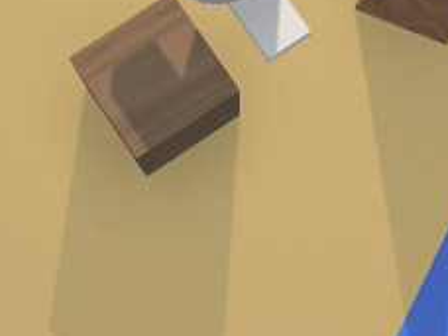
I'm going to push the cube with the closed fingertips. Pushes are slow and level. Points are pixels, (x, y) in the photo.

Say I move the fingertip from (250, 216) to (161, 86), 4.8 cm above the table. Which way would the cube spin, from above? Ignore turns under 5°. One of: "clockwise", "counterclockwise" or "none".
none
